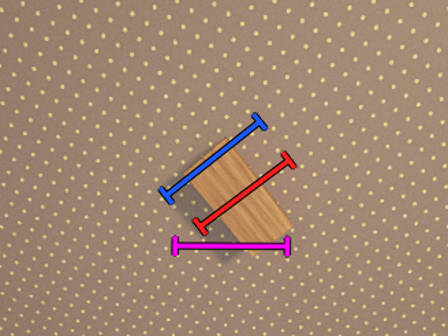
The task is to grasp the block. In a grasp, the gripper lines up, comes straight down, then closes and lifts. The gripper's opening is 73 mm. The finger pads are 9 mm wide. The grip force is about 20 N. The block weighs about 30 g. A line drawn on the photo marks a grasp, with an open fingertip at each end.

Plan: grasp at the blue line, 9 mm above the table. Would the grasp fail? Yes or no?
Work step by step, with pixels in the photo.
Open fingertips: (166, 195) and (259, 121)
Way in: clear.
The fingers overlap it by 15 mm from their tips.
Width at the pads: 30 mm
Once gripped, the pads press on it head-on.
Weight: about 30 g
Center of mass: (239, 196), 29 mm horizontally from the middle of where it's gripped
The pads can hold that.
Answer: No
